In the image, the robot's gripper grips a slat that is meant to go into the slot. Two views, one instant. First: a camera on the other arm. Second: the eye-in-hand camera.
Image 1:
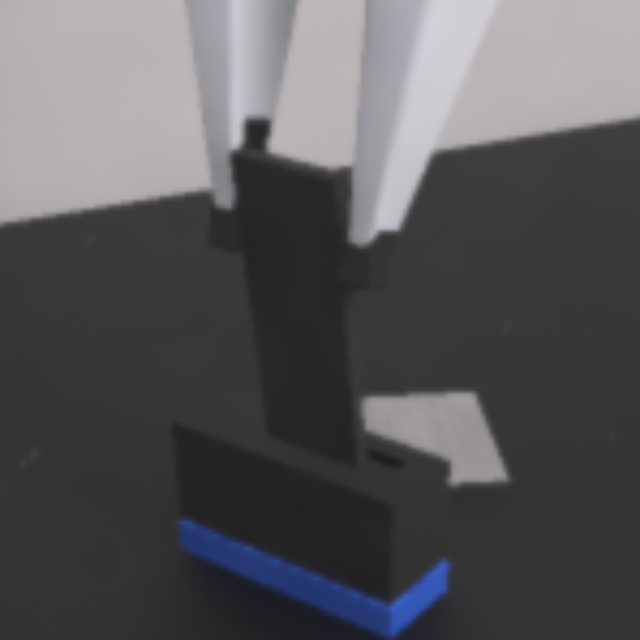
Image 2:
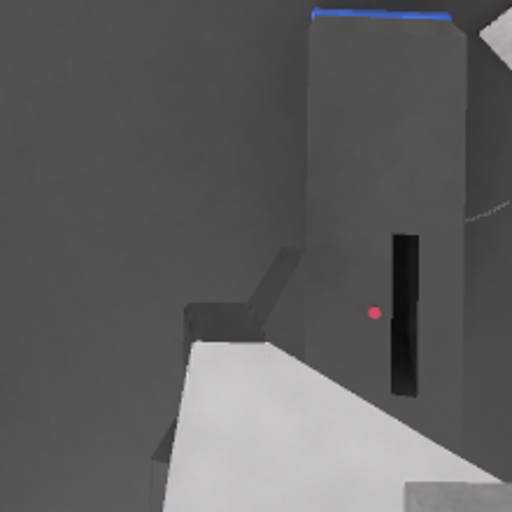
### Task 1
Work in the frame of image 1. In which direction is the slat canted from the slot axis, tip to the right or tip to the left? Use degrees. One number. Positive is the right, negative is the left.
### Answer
+4
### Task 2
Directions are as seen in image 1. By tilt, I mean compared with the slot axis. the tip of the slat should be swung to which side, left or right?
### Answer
left
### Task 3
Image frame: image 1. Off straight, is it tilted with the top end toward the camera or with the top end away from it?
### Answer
Top toward
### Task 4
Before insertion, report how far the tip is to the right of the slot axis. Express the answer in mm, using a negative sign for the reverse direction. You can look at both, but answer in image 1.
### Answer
-10.1
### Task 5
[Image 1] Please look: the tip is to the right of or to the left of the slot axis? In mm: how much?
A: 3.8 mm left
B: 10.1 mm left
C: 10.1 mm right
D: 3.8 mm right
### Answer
B
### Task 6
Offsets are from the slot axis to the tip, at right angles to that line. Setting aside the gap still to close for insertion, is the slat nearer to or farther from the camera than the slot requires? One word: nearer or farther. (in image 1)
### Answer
nearer
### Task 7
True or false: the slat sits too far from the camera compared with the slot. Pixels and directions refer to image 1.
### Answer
False
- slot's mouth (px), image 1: (356, 449)
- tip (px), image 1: (316, 448)
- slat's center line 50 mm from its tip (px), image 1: (296, 261)
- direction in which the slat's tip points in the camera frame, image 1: [0.06, 0.70, 0.71]
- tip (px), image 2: (293, 328)
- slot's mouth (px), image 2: (404, 315)
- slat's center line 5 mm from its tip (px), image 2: (287, 340)
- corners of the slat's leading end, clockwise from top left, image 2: (282, 246), (305, 249), (304, 412), (280, 407)
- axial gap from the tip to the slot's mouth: 9.0 mm
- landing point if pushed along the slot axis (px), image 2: (296, 309)
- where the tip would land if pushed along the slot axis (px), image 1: (317, 480)
